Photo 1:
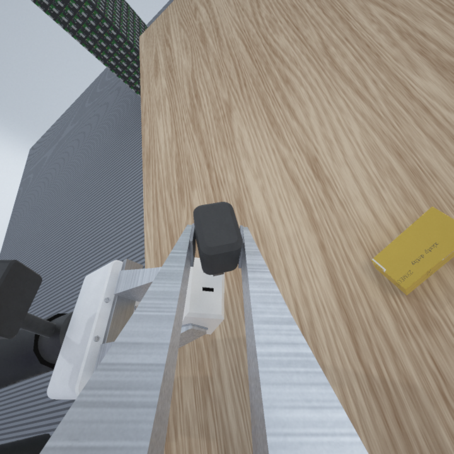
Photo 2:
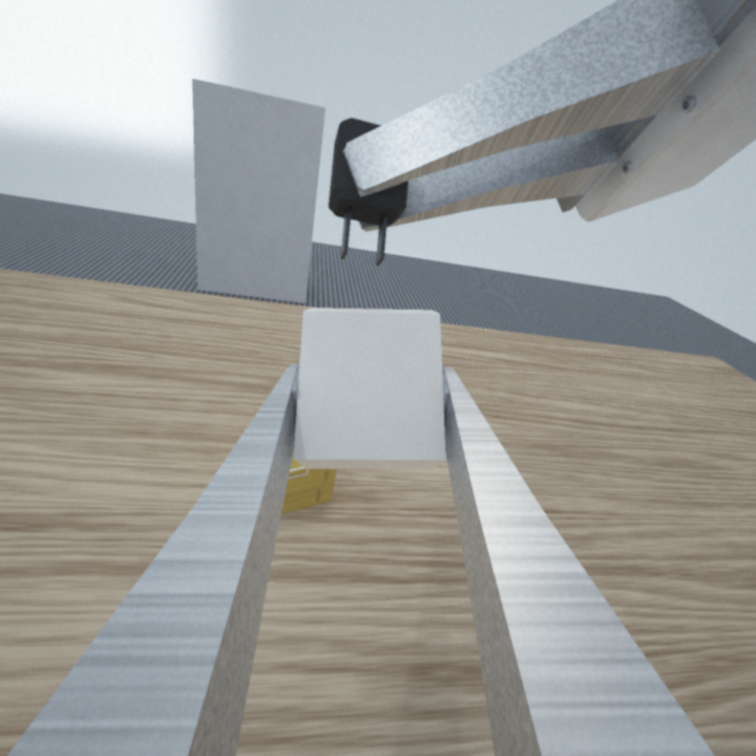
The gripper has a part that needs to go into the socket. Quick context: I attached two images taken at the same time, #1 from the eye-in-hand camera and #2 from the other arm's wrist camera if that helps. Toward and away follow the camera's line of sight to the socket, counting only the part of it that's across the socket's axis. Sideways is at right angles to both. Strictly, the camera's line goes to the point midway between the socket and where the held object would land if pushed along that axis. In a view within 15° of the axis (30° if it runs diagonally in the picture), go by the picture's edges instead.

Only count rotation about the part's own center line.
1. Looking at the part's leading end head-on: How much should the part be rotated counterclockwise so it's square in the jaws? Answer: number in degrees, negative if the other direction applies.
14

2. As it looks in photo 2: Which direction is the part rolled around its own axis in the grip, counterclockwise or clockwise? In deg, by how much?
14° clockwise

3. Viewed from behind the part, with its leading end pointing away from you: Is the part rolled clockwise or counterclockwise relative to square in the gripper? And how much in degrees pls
14° counterclockwise

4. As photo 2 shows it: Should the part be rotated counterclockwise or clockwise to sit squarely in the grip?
counterclockwise
